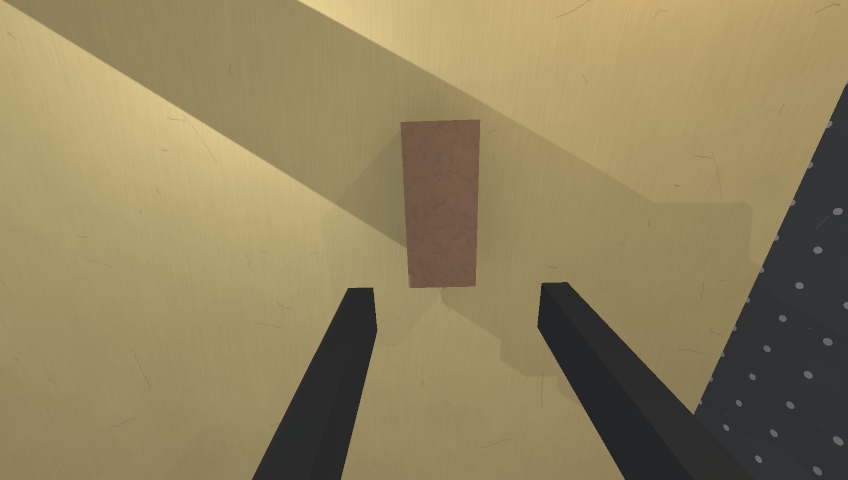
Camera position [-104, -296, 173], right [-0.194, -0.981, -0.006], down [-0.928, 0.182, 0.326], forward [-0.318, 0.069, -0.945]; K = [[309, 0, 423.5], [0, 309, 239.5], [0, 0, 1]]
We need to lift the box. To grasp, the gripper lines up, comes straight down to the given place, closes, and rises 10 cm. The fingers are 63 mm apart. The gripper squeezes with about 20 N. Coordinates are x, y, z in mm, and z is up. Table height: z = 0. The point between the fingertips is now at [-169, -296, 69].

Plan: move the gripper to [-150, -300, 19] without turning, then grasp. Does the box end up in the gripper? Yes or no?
Yes

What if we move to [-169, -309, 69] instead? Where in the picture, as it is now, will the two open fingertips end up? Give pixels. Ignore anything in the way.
[409, 303] and [574, 299]

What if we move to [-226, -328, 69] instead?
[479, 408] and [624, 405]

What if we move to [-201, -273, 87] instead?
[329, 419] and [499, 415]

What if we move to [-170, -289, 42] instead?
[371, 282] and [504, 278]

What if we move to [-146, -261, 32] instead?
[306, 240] and [436, 237]

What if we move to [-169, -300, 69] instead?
[386, 307] and [550, 302]
